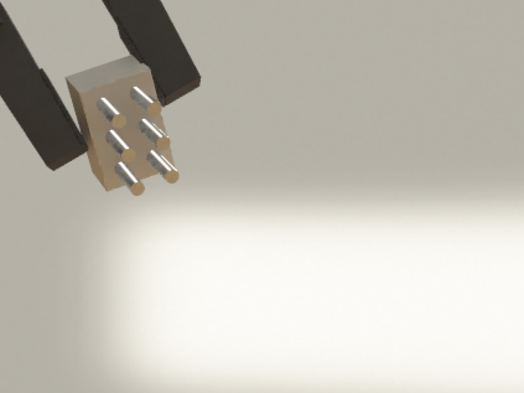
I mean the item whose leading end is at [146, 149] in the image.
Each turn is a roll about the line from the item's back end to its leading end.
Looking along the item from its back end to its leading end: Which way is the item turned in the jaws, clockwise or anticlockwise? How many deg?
13.7° anticlockwise

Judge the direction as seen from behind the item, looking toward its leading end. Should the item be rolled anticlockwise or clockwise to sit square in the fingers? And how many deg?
13.7° clockwise
